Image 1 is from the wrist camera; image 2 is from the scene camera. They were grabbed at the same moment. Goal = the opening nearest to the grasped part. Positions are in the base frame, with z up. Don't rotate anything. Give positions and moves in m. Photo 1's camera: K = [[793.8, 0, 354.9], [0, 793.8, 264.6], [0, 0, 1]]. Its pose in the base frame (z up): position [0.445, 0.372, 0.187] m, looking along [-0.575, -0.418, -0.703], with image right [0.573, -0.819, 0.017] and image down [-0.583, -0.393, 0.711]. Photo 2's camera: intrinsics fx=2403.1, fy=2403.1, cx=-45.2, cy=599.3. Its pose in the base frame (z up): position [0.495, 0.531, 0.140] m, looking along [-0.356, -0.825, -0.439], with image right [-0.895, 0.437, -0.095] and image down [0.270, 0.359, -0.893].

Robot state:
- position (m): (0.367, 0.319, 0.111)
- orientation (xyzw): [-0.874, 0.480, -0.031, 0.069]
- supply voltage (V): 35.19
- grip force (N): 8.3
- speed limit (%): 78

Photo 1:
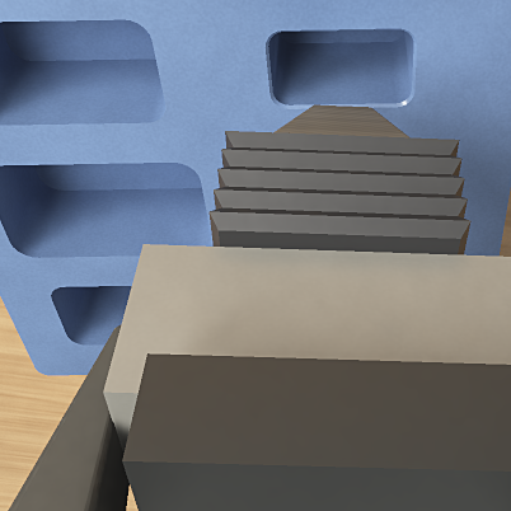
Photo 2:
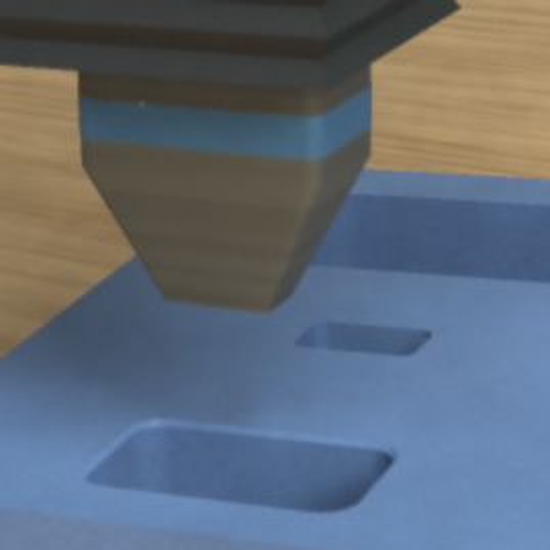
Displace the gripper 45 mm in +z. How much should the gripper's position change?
(0.000, 0.000, 0.045)
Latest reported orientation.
[-0.874, 0.480, -0.031, 0.069]
